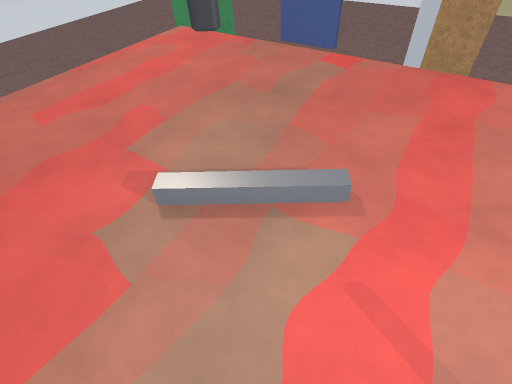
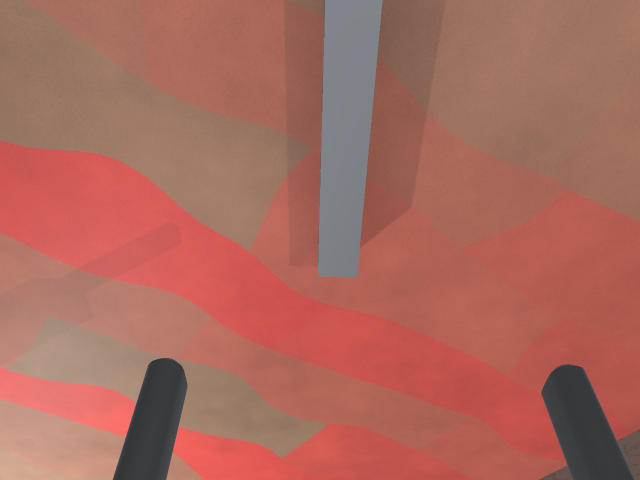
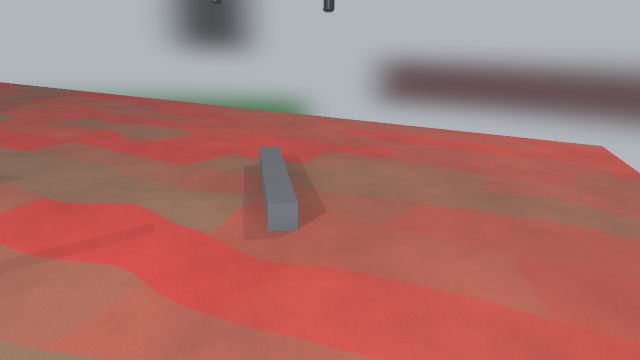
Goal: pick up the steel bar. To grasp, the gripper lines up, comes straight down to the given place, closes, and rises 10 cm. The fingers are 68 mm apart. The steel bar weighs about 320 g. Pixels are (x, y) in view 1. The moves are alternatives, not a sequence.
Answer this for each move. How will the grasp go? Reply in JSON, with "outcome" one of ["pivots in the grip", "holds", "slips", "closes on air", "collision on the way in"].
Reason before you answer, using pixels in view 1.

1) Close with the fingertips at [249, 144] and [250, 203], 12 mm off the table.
Way in: clear.
The fingers overlap it by 5 mm from their tips.
Width at the pads: 17 mm
Once gripped, the pads press on it head-on.
Weight: about 320 g
Center of mass: [251, 187], 1 mm horizontally from the middle of where it's gripped
The pads can hold that.
Answer: {"outcome": "holds"}

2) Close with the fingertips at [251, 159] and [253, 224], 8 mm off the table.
Way in: clear.
The fingers overlap it by 9 mm from their tips.
Width at the pads: 16 mm
Once gripped, the pads press on it head-on.
Weight: about 320 g
Center of mass: [251, 187], 1 mm horizontally from the middle of where it's gripped
The pads can hold that.
Answer: {"outcome": "holds"}
